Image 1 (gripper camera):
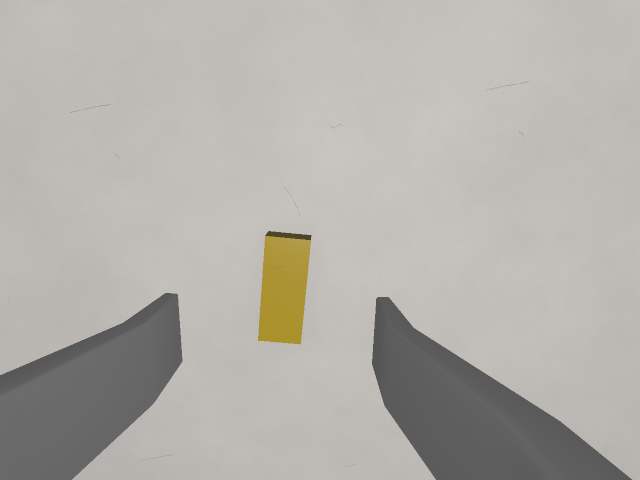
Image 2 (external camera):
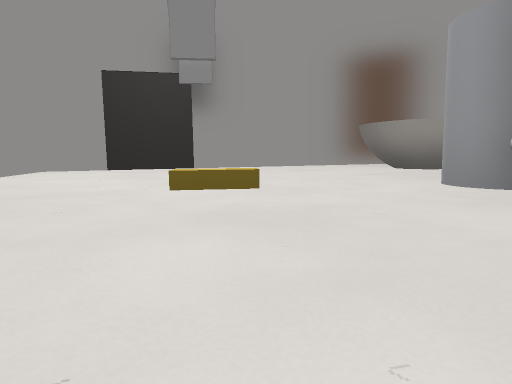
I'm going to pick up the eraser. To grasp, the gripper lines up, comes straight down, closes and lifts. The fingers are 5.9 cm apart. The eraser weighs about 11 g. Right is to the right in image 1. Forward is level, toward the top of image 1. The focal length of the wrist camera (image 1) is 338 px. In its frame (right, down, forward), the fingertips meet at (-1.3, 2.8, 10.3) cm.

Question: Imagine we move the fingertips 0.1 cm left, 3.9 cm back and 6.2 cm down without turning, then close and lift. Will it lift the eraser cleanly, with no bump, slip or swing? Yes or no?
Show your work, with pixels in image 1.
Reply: Open fingertips: (233, 342) and (349, 344)
Their height above the table: 0.8 cm
Way in: clear.
The fingers overlap it by 0.3 cm from their tips.
Width at the pads: 2.1 cm
Once gripped, the pads press on it head-on.
Weight: about 11 g
Center of mass: (284, 287), 2.3 cm horizontally from the middle of where it's gripped
The pads can hold that.
Answer: Yes
